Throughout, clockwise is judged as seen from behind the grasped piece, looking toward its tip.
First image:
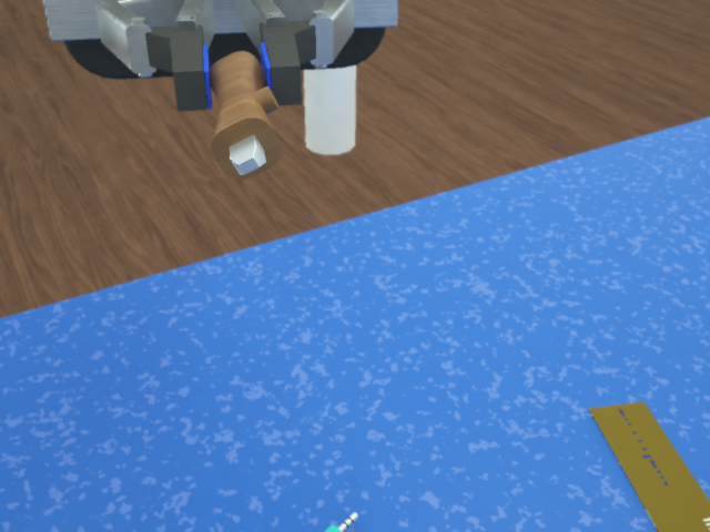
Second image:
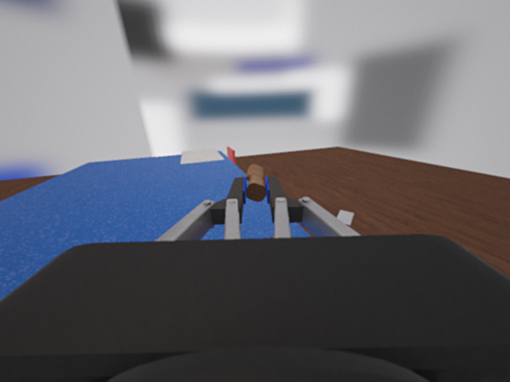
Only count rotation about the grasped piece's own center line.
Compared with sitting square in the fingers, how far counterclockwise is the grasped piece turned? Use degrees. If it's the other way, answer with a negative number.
-25
